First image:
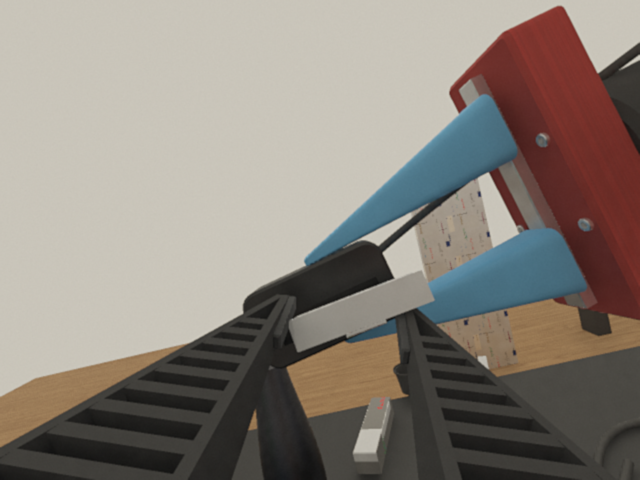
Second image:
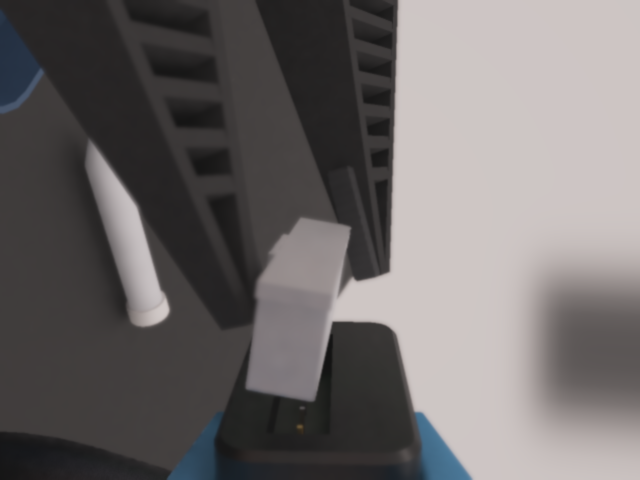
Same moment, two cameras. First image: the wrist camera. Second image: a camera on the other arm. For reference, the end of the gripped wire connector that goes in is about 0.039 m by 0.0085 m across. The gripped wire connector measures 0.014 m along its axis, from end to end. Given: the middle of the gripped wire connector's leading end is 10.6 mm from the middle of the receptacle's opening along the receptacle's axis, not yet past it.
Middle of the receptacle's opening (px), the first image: (329, 311)
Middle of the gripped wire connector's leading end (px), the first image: (359, 307)
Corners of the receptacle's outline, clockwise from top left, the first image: (274, 323), (375, 276), (386, 300), (284, 346)
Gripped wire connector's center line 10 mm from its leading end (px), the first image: (359, 309)
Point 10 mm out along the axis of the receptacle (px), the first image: (329, 319)
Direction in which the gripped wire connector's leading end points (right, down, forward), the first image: [0.10, 0.11, 0.99]
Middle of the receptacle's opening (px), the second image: (305, 375)
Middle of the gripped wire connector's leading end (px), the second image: (299, 338)
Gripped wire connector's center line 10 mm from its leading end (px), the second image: (309, 275)
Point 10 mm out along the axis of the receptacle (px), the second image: (305, 319)
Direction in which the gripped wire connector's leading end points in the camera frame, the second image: [-0.15, 0.96, 0.23]
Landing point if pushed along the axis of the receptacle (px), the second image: (299, 403)
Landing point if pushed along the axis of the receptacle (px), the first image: (357, 300)

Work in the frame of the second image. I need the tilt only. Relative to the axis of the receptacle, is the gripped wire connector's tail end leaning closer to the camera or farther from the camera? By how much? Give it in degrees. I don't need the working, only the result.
1° closer

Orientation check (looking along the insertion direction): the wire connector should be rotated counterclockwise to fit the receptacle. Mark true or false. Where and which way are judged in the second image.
True

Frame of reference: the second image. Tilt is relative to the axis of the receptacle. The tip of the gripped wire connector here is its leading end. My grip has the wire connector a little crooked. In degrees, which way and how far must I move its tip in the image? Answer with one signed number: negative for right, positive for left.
-8°

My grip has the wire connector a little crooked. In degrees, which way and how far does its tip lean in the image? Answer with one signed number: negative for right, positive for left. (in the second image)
8°

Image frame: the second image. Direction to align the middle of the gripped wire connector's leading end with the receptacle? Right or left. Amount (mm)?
1 mm right

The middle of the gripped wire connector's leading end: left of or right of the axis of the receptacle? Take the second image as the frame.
Left

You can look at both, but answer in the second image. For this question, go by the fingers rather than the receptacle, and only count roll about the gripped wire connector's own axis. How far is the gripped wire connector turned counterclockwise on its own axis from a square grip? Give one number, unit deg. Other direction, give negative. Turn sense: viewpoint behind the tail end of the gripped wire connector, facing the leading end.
26

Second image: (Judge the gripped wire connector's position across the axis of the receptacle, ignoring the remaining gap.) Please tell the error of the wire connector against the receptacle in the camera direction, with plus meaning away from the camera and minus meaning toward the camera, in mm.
-10 mm

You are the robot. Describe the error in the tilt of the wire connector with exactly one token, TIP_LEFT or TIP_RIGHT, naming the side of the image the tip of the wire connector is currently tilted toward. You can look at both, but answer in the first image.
TIP_RIGHT

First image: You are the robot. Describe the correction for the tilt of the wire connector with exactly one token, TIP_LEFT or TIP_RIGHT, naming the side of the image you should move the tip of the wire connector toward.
TIP_LEFT
